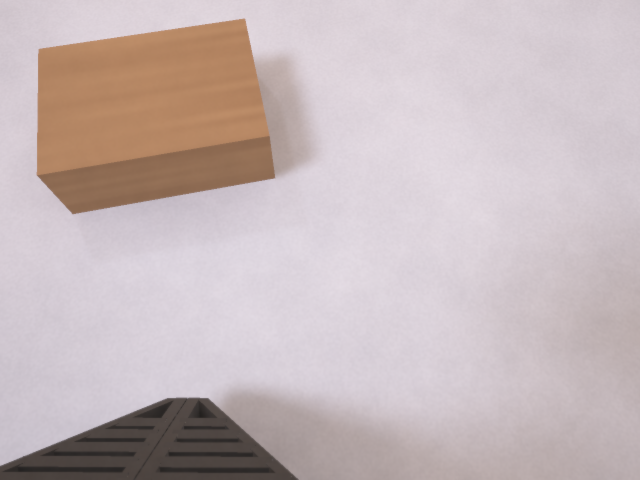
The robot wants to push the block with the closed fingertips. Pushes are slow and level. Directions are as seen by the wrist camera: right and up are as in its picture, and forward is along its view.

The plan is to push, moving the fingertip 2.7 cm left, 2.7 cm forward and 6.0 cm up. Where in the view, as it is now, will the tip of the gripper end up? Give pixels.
(103, 117)

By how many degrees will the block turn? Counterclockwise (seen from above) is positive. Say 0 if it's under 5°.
-33

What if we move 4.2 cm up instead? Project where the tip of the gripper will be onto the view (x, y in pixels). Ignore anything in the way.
(189, 183)
